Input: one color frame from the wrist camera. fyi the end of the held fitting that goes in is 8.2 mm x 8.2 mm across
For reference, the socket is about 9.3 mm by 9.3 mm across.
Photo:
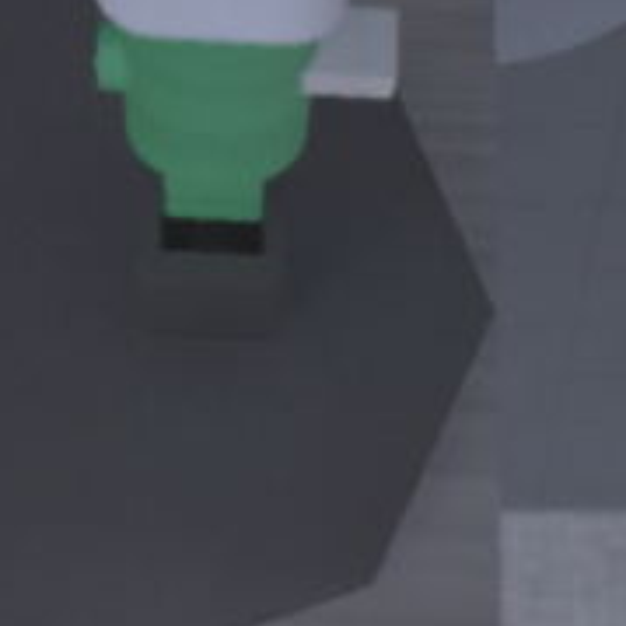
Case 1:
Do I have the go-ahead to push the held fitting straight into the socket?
Yes. It's lined up and straight, so push it straight in.

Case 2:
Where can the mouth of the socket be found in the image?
[213, 206]

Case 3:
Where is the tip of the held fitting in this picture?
[213, 194]

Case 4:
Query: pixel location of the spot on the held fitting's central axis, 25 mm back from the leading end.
[219, 29]

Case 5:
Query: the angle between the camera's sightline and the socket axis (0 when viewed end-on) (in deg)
29°

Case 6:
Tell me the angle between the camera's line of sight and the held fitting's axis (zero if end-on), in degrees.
29°

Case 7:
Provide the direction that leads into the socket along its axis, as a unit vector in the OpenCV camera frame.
[-0.07, 0.26, 0.96]

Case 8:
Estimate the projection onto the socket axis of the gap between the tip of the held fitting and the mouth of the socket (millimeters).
1.5 mm
